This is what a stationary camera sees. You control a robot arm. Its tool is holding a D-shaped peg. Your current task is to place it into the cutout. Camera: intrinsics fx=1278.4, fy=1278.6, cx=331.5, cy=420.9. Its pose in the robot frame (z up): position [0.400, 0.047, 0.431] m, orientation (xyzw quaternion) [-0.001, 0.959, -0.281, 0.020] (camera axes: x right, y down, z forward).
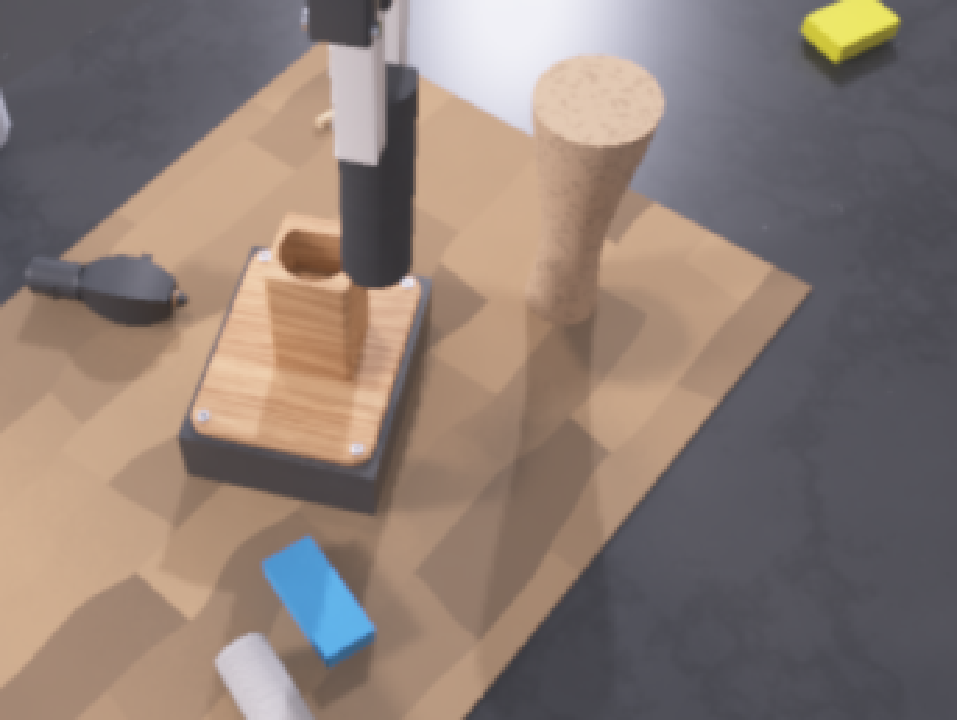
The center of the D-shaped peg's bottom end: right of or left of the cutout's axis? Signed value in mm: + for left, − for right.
-20.7

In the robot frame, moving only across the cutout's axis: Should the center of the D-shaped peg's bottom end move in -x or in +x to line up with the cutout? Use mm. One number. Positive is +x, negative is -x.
21.4

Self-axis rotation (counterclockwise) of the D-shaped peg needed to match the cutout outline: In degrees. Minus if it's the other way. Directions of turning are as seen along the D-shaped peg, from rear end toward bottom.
0

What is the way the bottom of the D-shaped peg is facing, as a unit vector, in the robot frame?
[0.01, 0.04, -1.00]

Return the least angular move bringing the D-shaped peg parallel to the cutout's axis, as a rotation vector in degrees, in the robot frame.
[-2, 1, 0]

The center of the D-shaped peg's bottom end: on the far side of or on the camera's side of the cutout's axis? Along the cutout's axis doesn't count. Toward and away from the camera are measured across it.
camera's side

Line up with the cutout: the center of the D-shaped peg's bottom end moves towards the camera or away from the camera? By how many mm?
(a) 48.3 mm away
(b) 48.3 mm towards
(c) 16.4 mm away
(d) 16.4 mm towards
c

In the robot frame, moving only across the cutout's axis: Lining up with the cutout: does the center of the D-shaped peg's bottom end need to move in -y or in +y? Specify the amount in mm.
-y, 15.6 mm

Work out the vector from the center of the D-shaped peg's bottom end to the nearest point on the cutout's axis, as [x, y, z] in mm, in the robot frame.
[21.4, -15.6, 0.0]
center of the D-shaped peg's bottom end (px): (376, 263)
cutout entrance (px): (315, 251)
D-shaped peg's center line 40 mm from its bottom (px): (377, 176)
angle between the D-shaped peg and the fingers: 0°
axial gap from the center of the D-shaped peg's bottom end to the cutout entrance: 11.9 mm
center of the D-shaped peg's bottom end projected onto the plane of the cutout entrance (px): (377, 285)
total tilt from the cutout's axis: 2°
